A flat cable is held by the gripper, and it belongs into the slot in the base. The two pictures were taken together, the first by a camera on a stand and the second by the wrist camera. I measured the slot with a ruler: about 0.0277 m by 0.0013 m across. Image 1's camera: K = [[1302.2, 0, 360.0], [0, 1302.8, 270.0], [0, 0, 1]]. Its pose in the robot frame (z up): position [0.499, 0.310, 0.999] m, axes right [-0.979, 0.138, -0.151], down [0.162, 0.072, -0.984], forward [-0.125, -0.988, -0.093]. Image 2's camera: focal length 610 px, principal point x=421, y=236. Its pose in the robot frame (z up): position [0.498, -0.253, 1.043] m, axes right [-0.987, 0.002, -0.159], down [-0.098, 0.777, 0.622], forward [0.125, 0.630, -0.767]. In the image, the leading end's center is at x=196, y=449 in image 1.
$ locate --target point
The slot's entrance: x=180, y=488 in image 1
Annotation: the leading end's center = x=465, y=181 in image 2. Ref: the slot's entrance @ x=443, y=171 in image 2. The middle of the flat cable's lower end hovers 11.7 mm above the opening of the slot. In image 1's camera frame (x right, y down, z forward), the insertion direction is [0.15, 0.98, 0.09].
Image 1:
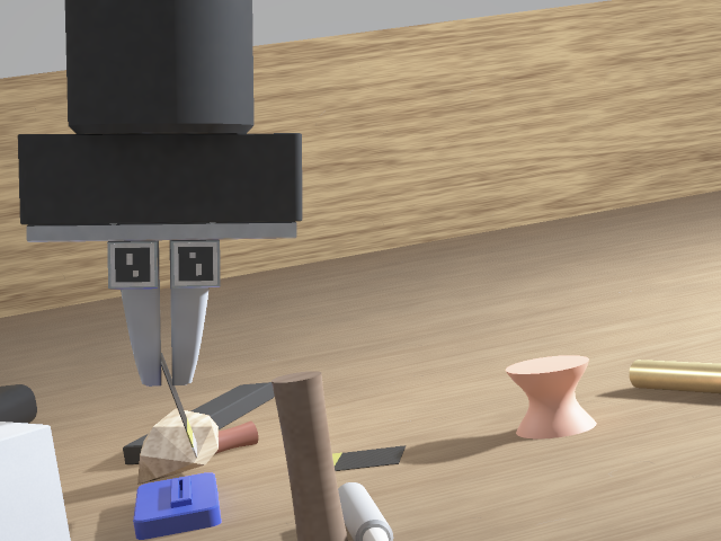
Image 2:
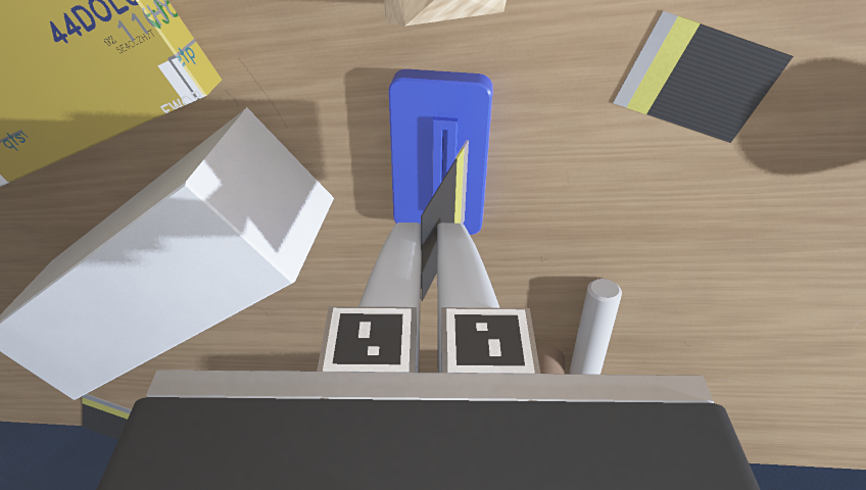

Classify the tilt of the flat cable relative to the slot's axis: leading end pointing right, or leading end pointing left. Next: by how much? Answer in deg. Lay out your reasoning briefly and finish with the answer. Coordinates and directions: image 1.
Leading end at x=196, y=449
30 mm back along its center line: x=166, y=372
If it were straight, that would be at x=182, y=368
The difference has a component of 16.2 px left
At about 2.83 px/mm, that's 16.2 / 2.83 = 5.7 mm
Its rear end leans asin(5.7 / 30) = 11° that way, so its leading end points right
So: 11 degrees right
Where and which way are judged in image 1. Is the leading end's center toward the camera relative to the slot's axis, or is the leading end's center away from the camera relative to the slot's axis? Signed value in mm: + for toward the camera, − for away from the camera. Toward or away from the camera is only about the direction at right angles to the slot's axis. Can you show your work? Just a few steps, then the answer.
Image 1: leading end at x=196, y=449, slot at x=180, y=488
Image 2: leading end at x=465, y=181, slot at x=443, y=171
Let g be the gap along the axis, d the offset away from image 1's camera, and s the offset to the right in image 1
s ≈ 7.8 mm
In image 1 it looks 12.4 mm out along the axis: 0.97 g + 0.23 d = 12.4
In image 2 it looks 1.5 mm out along the axis: 0.55 g - 0.82 d - 0.17 s = 1.5
Solving: g = 11.7 mm, d = 4.4 mm
So: -4.4
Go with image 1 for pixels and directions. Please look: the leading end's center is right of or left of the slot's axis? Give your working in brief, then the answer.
Leading end at x=196, y=449, slot at x=180, y=488
Gap along the axis ≈ 11.7 mm
Pushed straight in, it lands at x=201, y=481
Its miss has a component of 21.9 px right
Scale that way ≈ 2.82 px/mm
Offset = 21.9 / 2.82 = 7.8 mm
So: right
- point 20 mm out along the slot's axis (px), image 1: x=171, y=434
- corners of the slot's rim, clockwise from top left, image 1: x=178, y=479, x=182, y=479, x=182, y=497, x=178, y=498
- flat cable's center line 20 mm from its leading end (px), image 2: x=442, y=223
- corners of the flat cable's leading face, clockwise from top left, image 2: x=466, y=141, x=468, y=141, x=464, y=218, x=462, y=218
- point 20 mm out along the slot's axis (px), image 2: x=434, y=210
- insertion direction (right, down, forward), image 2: [0.16, -0.62, 0.77]
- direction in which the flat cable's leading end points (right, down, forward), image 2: [0.34, -0.59, 0.73]
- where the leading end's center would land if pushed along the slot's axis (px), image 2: x=469, y=159
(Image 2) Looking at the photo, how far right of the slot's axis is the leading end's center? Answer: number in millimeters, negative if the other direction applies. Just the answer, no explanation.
6.9
